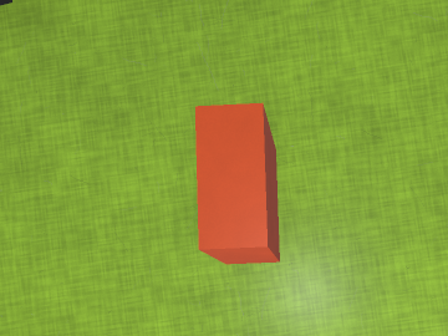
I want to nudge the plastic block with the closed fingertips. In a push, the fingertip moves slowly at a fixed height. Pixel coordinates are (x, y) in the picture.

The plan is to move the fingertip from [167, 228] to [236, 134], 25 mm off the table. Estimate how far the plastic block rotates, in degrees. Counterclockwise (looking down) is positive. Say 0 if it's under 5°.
-24
